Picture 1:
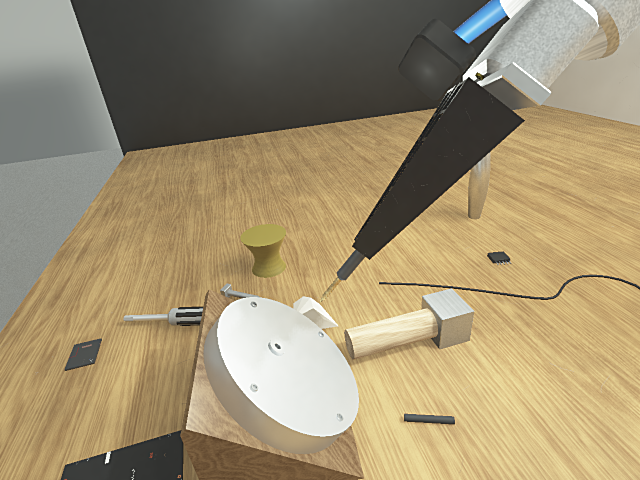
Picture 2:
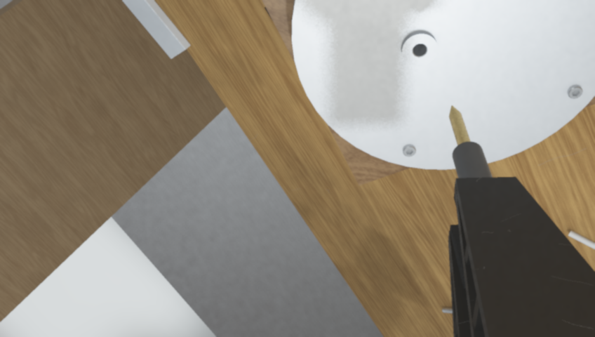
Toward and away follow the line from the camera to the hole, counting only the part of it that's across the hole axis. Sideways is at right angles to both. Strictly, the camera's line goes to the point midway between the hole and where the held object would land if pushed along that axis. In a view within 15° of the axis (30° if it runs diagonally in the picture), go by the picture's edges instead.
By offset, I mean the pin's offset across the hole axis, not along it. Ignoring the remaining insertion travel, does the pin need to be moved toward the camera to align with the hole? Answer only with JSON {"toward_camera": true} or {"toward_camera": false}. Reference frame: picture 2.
{"toward_camera": false}

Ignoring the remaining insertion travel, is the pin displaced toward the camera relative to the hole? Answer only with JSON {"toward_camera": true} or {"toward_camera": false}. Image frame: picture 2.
{"toward_camera": true}

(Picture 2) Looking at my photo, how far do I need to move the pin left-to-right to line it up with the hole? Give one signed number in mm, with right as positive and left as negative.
-4 mm

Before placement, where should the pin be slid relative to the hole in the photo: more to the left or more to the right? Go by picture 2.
It should be slid more to the left.

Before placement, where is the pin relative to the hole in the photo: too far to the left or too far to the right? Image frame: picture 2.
It's too far to the right.
